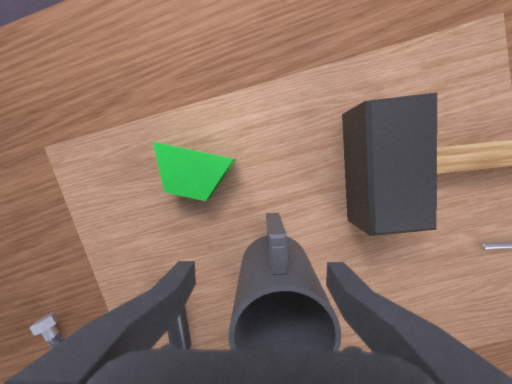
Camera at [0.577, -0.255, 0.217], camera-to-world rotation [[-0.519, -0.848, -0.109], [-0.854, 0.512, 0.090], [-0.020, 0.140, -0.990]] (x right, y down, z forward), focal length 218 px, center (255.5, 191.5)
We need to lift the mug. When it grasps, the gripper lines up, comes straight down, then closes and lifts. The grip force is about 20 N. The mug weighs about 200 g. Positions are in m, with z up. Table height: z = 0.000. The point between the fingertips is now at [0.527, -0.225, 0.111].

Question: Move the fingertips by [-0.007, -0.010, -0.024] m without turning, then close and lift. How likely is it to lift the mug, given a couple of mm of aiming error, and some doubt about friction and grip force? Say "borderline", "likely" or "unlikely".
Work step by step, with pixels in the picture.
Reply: Open fingertips: [226, 255] and [335, 256]
Their height above the table: 0.088 m
Way in: clear.
Between the pads: nothing. They close 0.006 m short of it.
Answer: unlikely
